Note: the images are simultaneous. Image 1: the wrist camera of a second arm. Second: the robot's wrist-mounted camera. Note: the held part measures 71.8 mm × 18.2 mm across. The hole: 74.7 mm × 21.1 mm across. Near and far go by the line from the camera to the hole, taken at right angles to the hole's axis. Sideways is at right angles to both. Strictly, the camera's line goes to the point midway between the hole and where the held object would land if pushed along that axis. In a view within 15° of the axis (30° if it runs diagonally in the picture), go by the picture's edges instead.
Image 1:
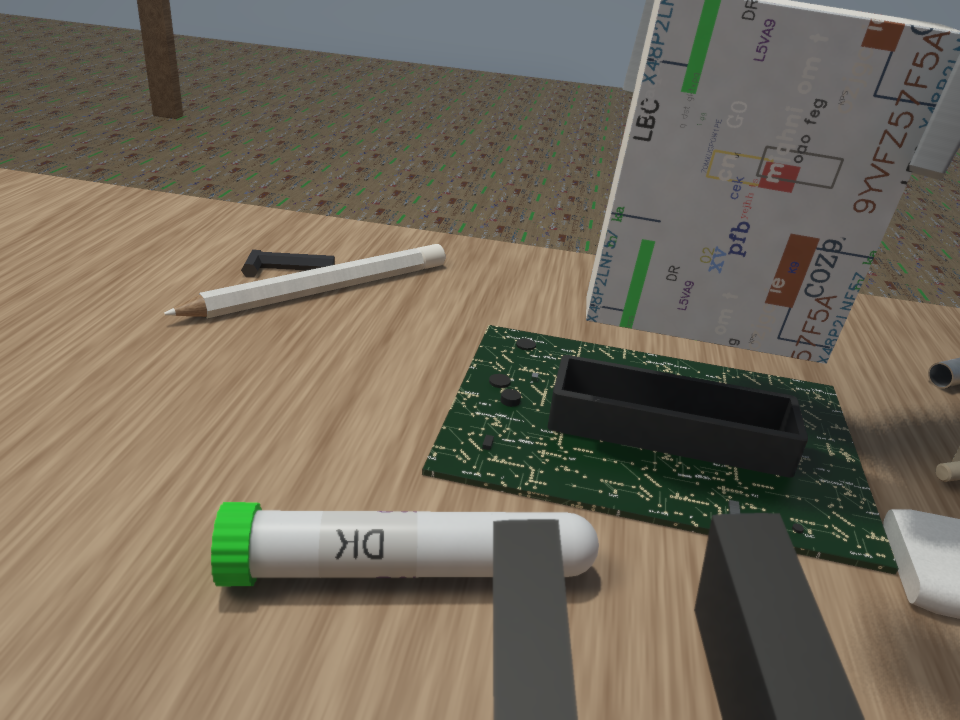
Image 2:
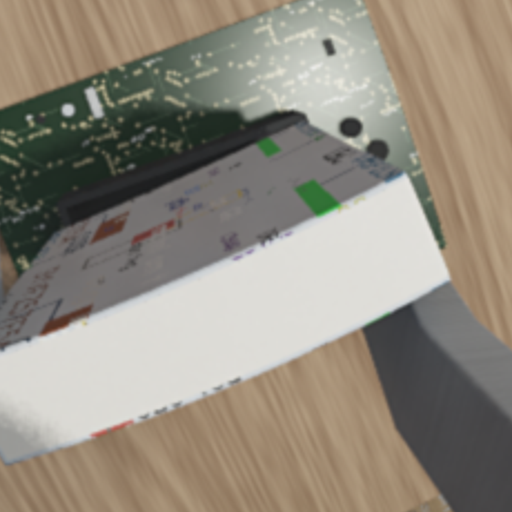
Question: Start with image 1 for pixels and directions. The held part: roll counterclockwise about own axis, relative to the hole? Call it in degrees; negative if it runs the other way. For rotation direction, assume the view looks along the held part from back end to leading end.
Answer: 5
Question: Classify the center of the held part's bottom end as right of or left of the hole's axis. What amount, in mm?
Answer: Right, 1.9 mm
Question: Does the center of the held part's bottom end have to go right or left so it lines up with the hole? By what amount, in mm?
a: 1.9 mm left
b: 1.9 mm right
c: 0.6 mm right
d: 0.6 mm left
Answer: a
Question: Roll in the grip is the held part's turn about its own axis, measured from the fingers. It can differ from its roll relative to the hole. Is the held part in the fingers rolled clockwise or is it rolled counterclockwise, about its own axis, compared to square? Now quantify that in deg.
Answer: Counterclockwise, 26°
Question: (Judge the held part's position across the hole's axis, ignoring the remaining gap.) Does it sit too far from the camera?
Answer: No.
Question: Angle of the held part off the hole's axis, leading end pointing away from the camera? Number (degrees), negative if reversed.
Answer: 0
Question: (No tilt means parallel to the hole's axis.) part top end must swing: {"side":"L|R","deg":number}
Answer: {"side":"L","deg":3}
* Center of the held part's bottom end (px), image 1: (701, 328)
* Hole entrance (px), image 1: (677, 394)
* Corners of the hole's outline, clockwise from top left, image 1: (569, 358), (790, 398), (799, 434), (561, 389)
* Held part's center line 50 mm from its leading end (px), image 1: (753, 170)
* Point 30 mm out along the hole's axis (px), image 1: (698, 313)
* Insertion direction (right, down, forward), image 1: [-0.08, 0.85, 0.51]
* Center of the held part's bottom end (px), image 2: (192, 210)
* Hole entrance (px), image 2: (195, 198)
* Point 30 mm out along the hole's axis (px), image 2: (202, 219)
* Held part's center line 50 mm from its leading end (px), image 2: (194, 261)
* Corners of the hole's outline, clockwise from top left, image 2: (65, 207), (300, 121), (323, 185), (90, 271)
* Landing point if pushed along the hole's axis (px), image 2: (187, 192)
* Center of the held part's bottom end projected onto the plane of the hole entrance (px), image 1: (682, 399)
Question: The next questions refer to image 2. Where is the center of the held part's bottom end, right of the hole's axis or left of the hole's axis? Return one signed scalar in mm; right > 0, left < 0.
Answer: -2.4
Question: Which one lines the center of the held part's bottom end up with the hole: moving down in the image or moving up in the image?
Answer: Down
